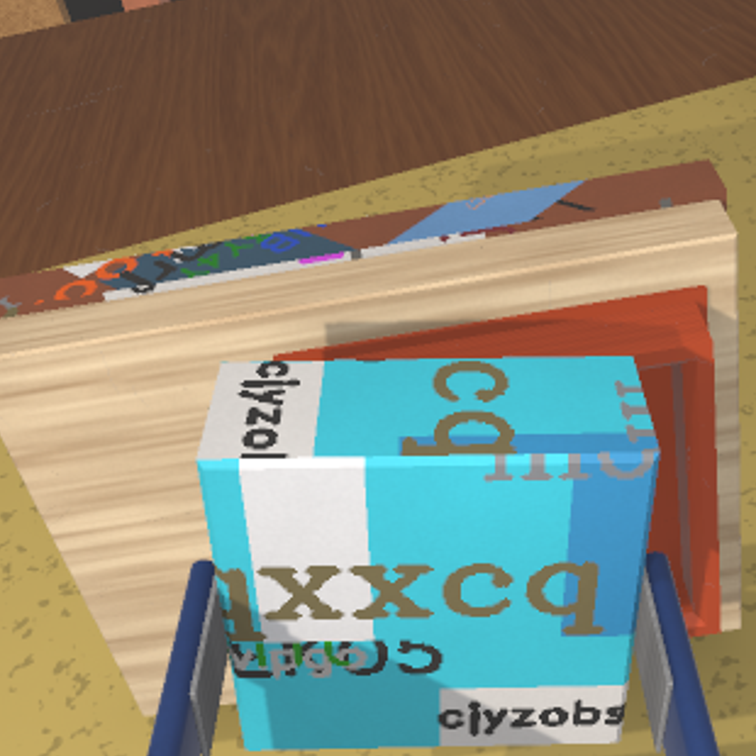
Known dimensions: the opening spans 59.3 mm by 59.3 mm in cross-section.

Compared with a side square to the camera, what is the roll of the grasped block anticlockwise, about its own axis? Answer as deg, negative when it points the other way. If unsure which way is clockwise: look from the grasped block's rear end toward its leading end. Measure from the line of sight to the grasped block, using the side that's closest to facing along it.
0

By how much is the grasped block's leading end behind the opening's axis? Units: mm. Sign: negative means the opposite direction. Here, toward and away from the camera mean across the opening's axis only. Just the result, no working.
-17.7

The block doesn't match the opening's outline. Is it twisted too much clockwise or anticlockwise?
clockwise

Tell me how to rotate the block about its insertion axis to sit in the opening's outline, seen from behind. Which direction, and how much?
Counterclockwise, 9 degrees

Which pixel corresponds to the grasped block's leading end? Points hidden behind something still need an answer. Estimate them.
[429, 507]

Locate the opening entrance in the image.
[522, 532]

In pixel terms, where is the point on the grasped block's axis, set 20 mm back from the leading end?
[431, 603]

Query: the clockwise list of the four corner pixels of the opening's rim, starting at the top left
[317, 429], [684, 370], [696, 620], [387, 665]

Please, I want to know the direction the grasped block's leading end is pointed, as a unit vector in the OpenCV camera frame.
[-0.02, -0.56, 0.83]

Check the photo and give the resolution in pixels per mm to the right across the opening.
5.7

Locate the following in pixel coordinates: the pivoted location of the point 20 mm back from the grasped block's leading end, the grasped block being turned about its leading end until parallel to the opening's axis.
[435, 604]

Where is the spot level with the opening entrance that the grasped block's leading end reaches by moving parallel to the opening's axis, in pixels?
[427, 464]
